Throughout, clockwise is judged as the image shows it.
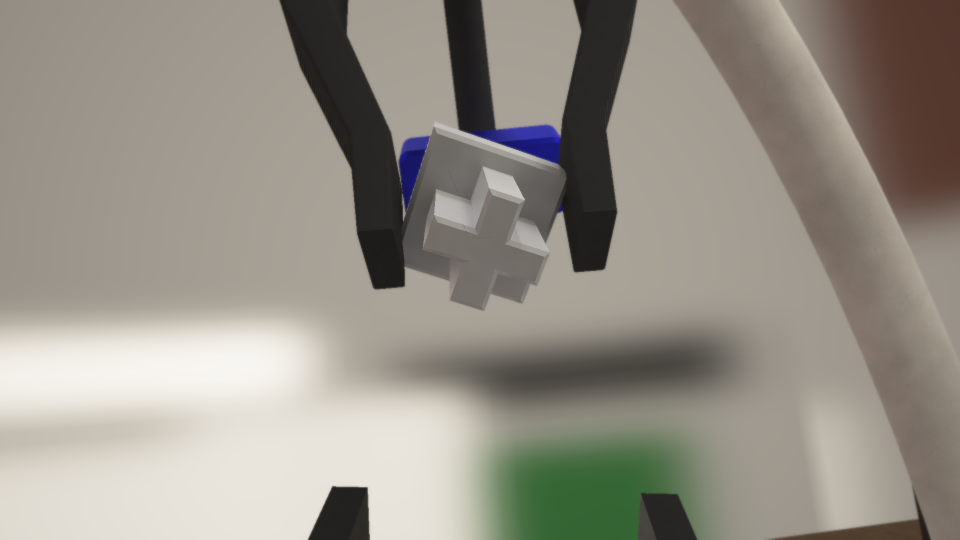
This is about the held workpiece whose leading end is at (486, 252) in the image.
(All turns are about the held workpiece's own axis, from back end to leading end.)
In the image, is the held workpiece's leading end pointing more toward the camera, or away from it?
Toward

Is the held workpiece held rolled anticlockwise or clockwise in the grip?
Clockwise

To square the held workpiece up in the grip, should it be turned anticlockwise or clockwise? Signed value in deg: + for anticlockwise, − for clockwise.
23
